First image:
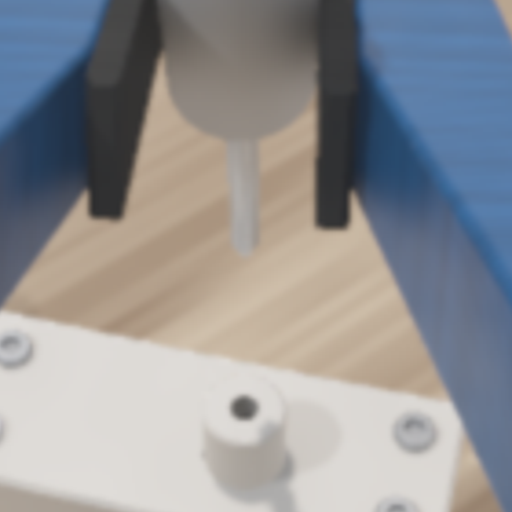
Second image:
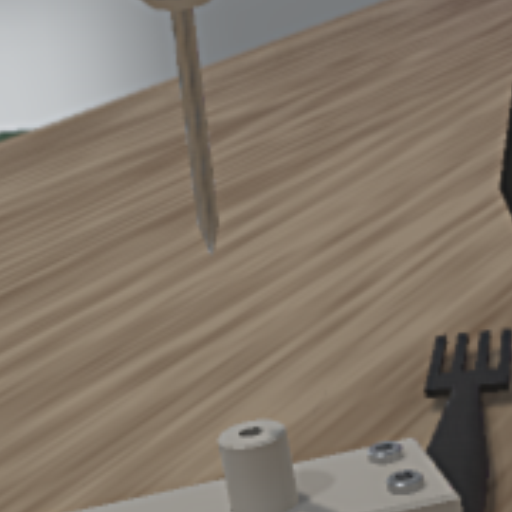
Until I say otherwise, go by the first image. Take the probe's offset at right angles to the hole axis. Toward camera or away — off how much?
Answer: 3 mm away from the camera.
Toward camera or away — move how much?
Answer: 3 mm toward the camera.
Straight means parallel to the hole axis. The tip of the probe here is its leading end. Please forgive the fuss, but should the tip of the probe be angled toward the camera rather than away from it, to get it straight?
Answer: Yes
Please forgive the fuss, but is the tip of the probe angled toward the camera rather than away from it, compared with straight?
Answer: No
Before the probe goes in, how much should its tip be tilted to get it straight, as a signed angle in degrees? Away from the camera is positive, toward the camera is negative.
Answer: -12°
